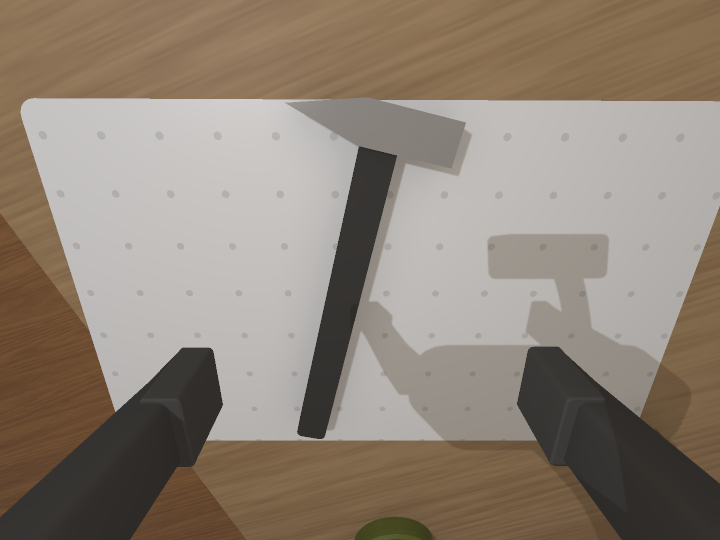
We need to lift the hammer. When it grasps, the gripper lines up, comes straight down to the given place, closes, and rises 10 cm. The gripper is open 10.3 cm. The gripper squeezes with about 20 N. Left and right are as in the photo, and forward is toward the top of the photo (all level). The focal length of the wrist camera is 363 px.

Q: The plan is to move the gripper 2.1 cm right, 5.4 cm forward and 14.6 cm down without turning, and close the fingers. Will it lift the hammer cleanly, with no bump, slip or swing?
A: Yes

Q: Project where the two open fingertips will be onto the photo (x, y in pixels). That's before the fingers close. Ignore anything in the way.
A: (318, 165) and (474, 165)

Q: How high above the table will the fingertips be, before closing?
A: 1.7 cm
